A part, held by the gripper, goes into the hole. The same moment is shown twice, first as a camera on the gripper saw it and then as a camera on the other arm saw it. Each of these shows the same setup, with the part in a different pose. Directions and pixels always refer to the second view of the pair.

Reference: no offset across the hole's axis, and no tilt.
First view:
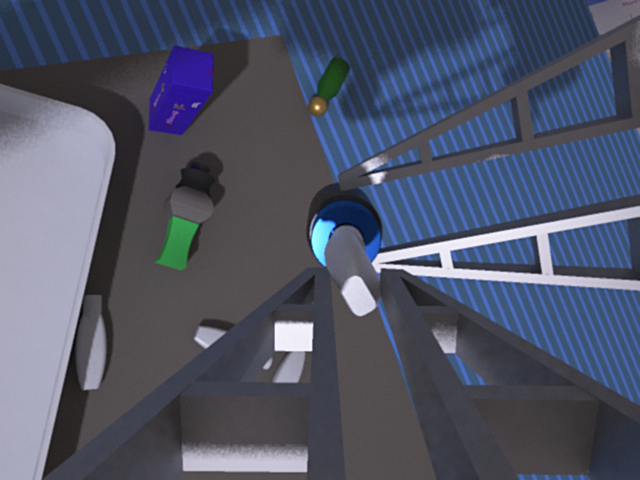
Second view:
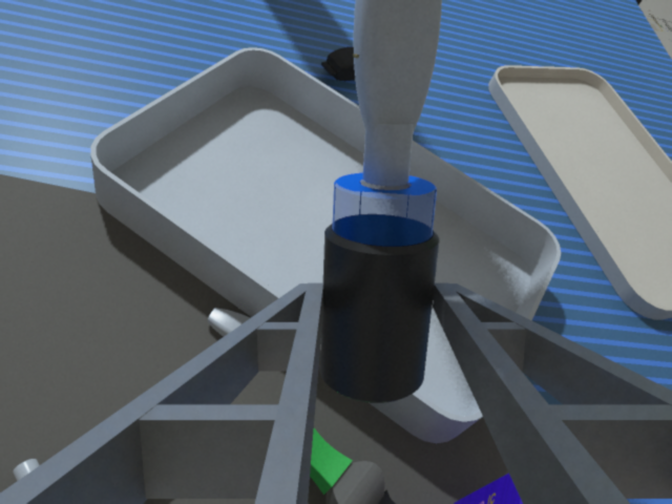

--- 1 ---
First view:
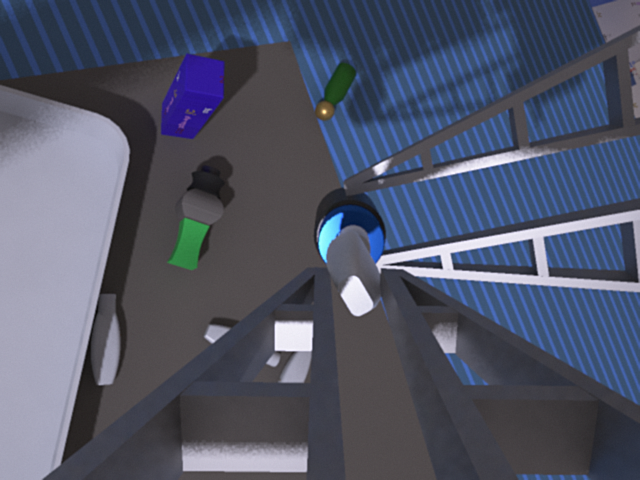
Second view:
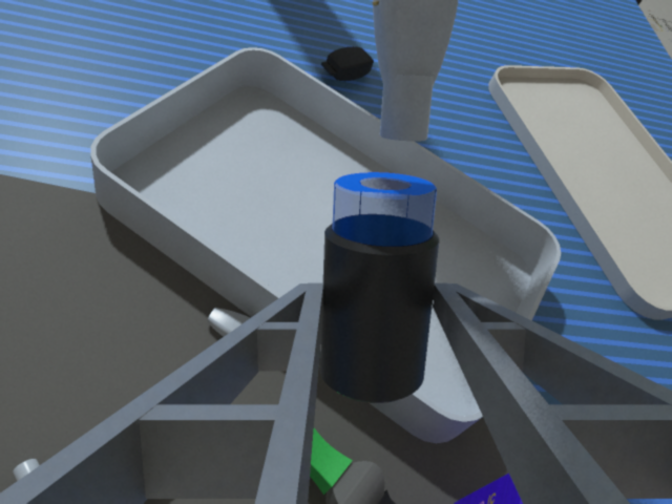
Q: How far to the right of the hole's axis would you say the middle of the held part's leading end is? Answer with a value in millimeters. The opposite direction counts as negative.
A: 2.8
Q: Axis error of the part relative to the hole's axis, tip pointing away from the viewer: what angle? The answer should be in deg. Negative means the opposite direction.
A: -2
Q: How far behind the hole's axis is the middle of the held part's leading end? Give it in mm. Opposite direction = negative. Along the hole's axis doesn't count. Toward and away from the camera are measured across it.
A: -0.5
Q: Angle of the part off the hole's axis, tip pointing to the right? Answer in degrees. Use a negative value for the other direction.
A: 0
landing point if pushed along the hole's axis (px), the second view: [399, 185]

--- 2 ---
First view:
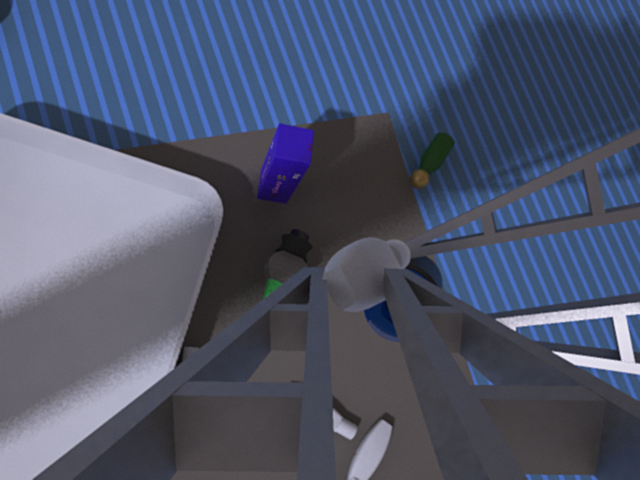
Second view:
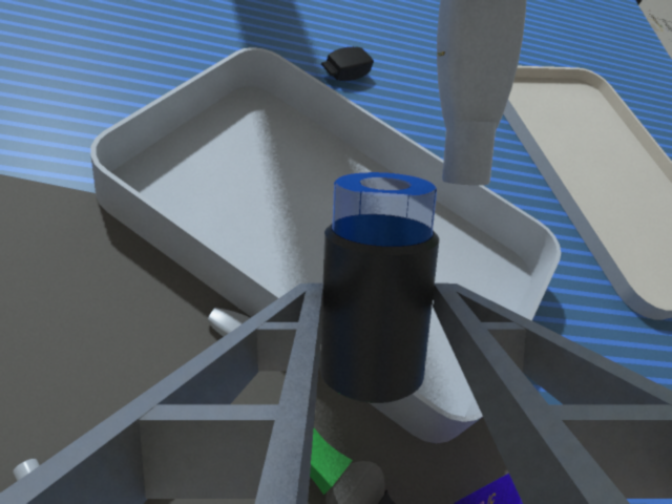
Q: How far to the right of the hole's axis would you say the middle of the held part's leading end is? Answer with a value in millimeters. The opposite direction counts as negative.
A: 15.2
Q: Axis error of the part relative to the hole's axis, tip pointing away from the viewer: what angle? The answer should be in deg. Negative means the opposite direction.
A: -7
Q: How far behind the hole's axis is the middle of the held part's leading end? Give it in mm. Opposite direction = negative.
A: 0.0
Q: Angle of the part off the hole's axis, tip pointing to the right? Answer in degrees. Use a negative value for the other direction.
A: 1
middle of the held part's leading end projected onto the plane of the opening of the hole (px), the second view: [464, 189]

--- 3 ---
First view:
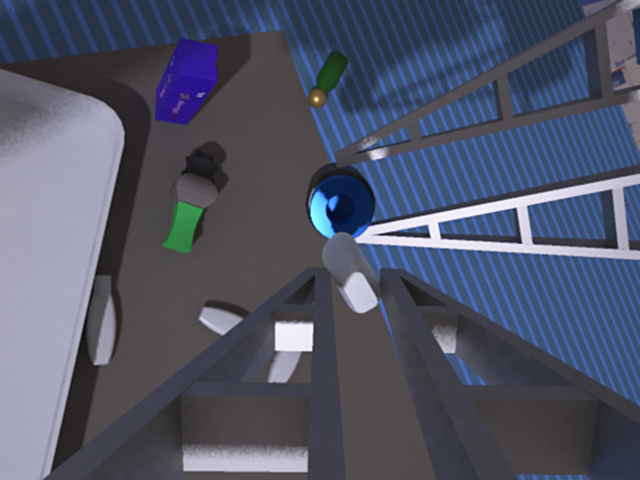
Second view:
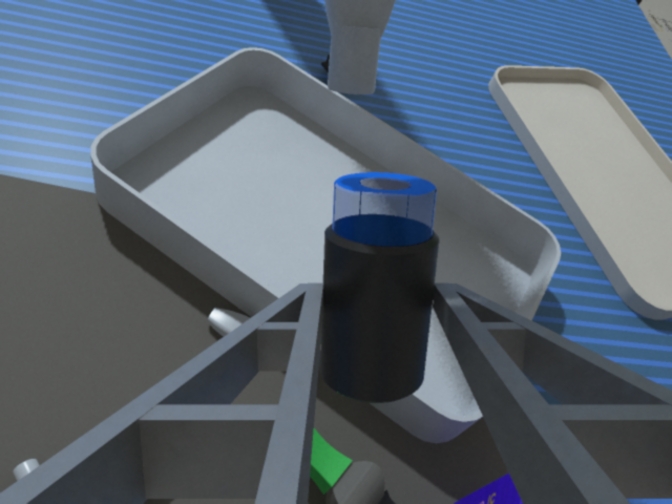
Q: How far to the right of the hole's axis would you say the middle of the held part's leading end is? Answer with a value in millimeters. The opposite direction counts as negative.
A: -7.7
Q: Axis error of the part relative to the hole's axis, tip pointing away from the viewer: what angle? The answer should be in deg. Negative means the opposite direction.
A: 2
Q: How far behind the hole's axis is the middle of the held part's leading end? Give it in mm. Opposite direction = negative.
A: 2.1
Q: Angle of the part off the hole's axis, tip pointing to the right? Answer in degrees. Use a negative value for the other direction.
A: -3
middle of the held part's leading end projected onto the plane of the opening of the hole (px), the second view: [346, 178]

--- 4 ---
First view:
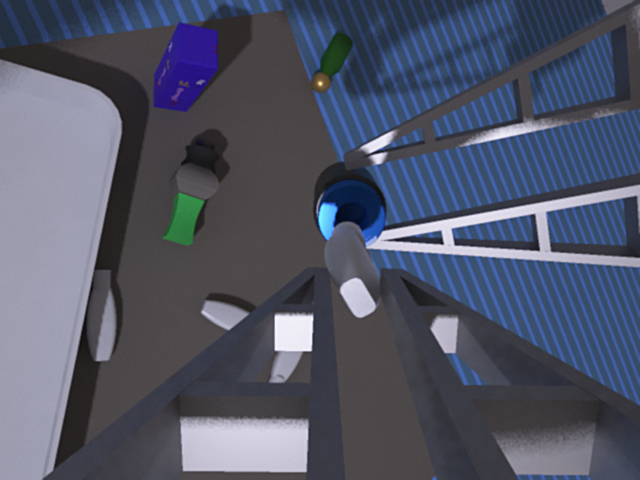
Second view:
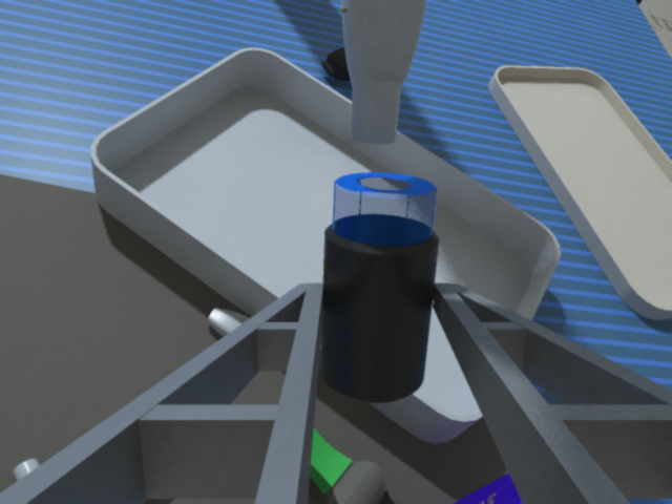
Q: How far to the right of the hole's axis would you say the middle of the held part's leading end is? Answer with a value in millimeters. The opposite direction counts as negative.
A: -3.1
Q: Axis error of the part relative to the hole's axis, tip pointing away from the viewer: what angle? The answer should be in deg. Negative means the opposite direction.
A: 0
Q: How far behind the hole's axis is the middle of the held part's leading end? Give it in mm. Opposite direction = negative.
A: 2.3
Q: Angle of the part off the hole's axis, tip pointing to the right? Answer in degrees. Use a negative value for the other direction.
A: -1
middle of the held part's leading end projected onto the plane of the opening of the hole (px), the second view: [370, 179]
